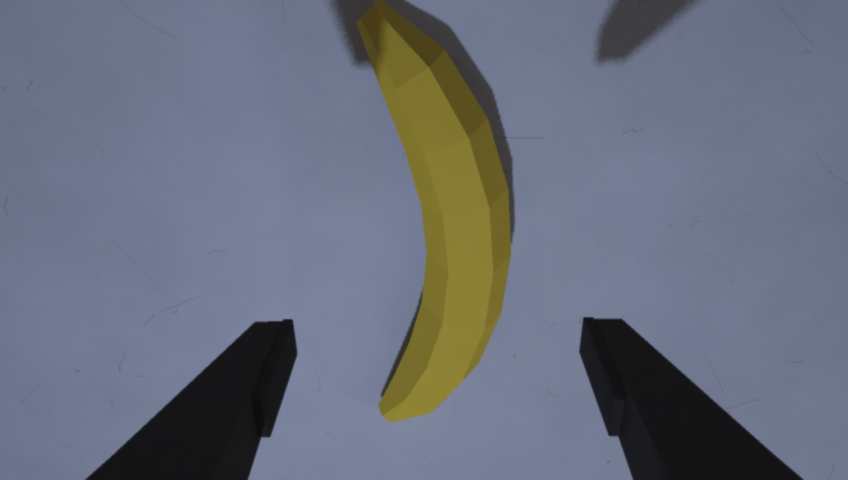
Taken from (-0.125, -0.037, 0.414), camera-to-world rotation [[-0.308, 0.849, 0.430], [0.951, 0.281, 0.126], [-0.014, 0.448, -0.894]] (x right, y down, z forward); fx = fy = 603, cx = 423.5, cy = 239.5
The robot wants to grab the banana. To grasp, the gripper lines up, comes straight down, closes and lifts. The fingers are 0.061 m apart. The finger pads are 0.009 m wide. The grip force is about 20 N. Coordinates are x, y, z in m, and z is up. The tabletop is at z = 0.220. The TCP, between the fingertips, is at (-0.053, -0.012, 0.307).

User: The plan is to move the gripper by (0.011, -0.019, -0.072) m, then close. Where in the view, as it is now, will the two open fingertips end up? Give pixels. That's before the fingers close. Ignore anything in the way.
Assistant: (277, 216) and (465, 214)

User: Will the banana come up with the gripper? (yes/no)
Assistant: no

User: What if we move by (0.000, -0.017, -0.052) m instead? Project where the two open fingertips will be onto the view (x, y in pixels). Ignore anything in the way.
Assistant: (274, 214) and (486, 212)

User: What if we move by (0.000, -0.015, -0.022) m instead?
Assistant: (253, 265) and (502, 263)

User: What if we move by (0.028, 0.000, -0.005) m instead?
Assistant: (275, 411) and (527, 410)

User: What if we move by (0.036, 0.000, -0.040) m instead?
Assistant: (296, 352) and (500, 351)
